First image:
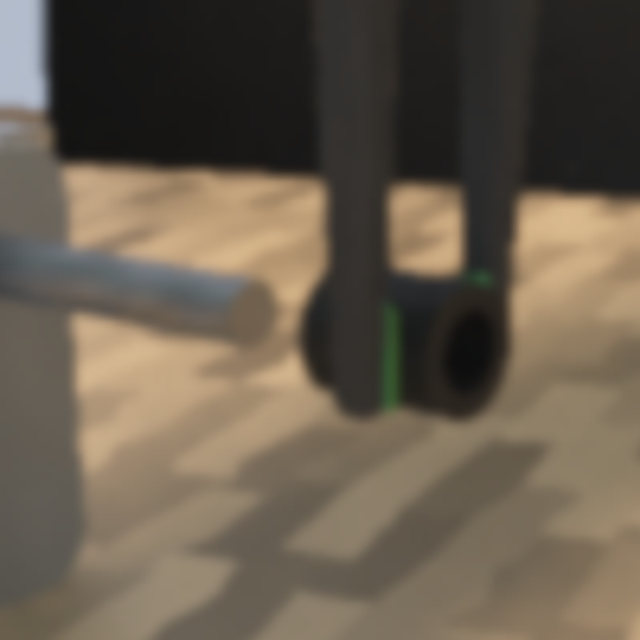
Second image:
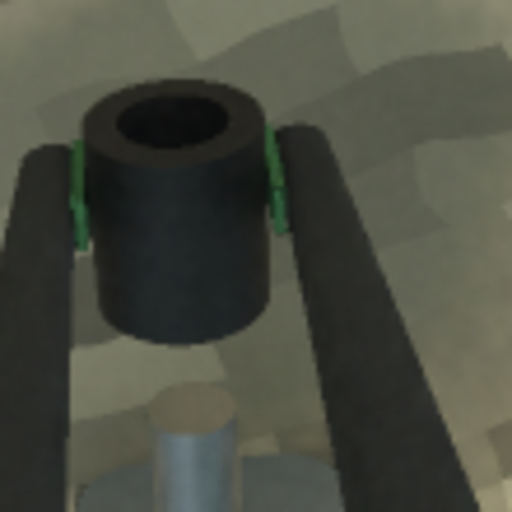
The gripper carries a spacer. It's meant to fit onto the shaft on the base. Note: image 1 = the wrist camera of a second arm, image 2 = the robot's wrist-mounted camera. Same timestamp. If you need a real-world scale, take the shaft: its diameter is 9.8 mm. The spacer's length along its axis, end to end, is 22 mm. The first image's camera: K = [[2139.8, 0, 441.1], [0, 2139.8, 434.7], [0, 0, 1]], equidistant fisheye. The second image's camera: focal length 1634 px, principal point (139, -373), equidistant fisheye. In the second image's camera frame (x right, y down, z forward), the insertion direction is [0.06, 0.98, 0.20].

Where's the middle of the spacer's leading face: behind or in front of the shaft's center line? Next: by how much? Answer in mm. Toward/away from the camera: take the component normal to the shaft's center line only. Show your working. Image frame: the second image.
The second image: leading end at (184, 297), shaft at (191, 408)
The first image: leading end at (341, 326), shaft at (253, 314)
Let g be the gap along the axis, d the offset away from the second image's camera, and s the offset to the right in the second image
s ≈ 0.0 mm
In the second image it looks 11.9 mm out along the axis: 0.78 g + 0.63 d = 11.9
In the first image it looks -0.5 mm across the axis (down is positive): 0.95 d + 0.31 s = -0.5
Solving: g = 15.7 mm, d = -0.5 mm
Answer: in front, 0.5 mm
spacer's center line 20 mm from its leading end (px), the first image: (460, 350)
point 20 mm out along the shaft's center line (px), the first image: (365, 335)
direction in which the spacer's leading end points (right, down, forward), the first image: [-0.79, -0.18, 0.59]
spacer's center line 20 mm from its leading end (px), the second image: (173, 134)
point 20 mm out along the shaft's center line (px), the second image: (182, 262)
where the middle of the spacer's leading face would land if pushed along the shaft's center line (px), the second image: (191, 411)
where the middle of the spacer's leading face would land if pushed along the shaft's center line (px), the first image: (253, 310)
